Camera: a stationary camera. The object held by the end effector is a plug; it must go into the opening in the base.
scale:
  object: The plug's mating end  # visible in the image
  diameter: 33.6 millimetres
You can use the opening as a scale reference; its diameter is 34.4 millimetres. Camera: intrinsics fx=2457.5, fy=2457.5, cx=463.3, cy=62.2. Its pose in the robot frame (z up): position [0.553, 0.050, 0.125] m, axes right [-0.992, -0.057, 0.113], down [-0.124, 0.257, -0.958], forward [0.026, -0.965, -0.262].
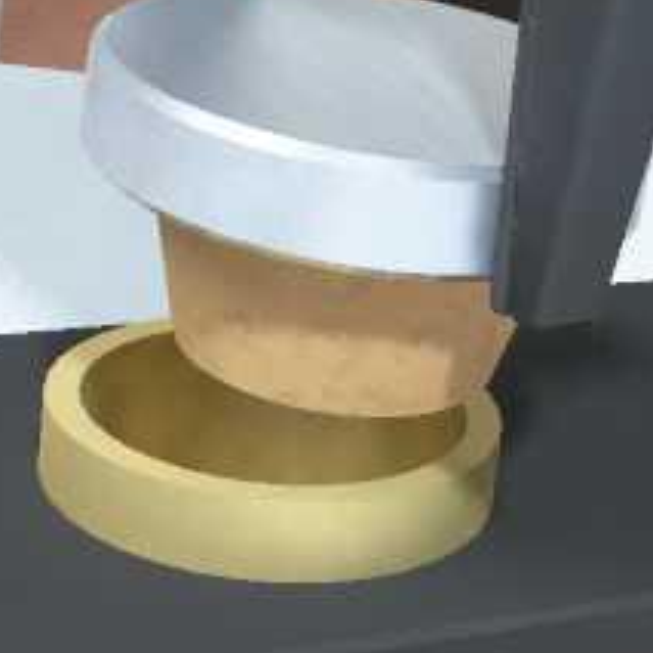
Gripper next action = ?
Swing the plug's back end 3° left, pivoting on its bottom. Move the plug 4.5 mm left and 5.8 mm to the far side. Then guide it straight in.

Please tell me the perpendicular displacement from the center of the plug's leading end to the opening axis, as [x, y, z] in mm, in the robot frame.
[5.0, -5.4, 0.0]

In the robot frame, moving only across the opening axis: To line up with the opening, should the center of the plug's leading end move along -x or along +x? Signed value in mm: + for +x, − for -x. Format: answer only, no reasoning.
5.0

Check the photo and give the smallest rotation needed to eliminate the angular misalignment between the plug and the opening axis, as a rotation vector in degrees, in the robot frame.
[1, 3, 0]

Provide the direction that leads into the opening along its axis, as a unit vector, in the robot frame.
[0.00, 0.00, -1.00]
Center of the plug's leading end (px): (333,344)
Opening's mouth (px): (274,399)
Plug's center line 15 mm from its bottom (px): (359,180)
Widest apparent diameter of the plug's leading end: 321 px
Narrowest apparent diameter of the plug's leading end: 130 px
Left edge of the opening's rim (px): (80,381)
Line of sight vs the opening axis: 67°
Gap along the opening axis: 8.1 mm
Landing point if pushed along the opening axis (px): (323,431)
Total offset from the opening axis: 7.4 mm
